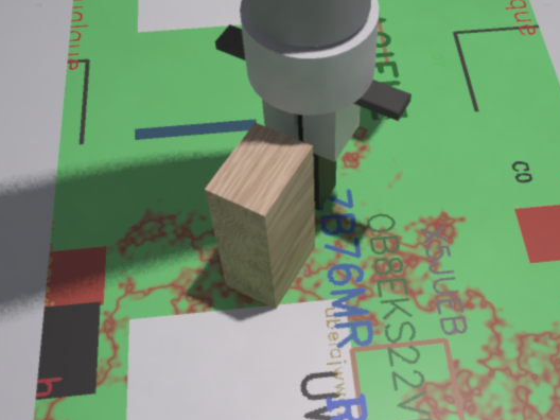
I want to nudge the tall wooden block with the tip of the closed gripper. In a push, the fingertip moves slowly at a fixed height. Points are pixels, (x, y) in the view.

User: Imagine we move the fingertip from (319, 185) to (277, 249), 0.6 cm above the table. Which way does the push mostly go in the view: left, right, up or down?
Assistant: down

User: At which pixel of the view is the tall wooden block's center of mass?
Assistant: (266, 221)

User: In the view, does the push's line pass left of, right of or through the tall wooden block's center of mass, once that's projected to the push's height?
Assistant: Through it

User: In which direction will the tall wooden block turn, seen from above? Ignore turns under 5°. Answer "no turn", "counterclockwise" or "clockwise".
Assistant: no turn
